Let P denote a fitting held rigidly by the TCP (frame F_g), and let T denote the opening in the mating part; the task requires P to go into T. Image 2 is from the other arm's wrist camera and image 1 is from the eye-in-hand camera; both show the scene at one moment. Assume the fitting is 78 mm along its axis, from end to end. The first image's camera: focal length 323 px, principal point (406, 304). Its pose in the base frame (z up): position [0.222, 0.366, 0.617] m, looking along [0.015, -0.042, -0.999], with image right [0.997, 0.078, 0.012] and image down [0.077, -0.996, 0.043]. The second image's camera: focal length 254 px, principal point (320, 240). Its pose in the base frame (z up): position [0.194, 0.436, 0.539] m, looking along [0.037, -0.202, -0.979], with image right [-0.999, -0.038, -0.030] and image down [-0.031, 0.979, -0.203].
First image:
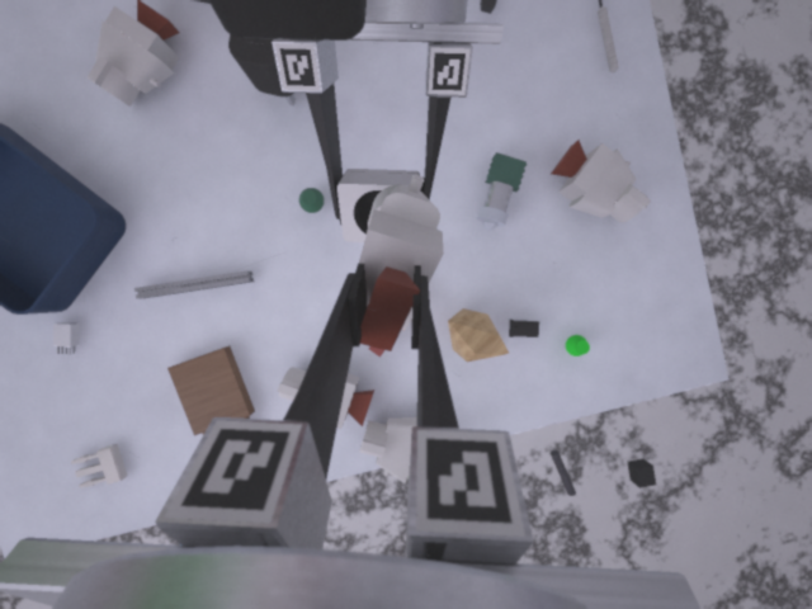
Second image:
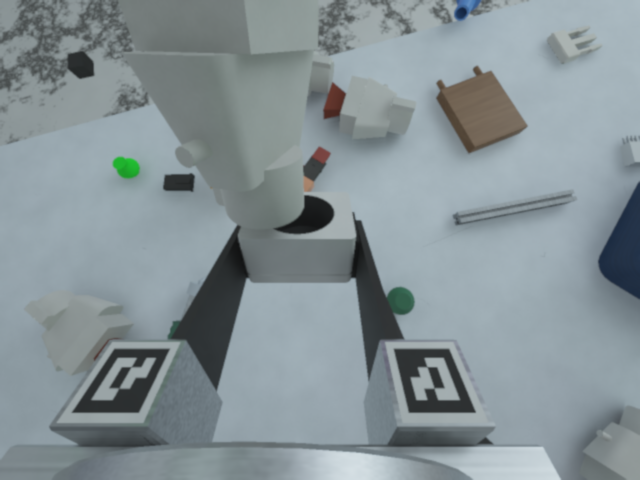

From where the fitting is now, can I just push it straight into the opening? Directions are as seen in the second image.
Not yet. Twist the fitting 17.2° anticlockwise, as seen from its tail end. Shift the fitting 12.3 mm to the right and 4.1 mm away from the viewer. Then slide it straight in.

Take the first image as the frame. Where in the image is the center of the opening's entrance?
(379, 215)

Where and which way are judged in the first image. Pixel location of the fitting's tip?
(400, 210)

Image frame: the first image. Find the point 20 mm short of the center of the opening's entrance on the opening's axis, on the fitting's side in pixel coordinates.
(375, 233)

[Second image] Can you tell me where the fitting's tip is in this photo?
(266, 208)

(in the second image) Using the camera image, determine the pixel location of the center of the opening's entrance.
(299, 212)

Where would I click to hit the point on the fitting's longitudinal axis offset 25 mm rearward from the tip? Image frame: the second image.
(256, 137)

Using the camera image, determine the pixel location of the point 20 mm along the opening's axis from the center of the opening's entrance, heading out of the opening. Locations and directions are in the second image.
(296, 164)

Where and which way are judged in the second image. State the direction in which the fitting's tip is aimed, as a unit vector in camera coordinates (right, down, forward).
[-0.01, 0.79, 0.62]

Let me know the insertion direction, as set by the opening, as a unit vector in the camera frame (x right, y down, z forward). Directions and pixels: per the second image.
[0.00, 0.77, 0.64]

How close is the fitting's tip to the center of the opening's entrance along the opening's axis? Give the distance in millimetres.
5.9 mm

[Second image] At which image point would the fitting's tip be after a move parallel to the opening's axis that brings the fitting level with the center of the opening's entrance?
(268, 221)

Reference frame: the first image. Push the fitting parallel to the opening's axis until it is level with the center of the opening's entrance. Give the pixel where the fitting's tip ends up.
(400, 205)
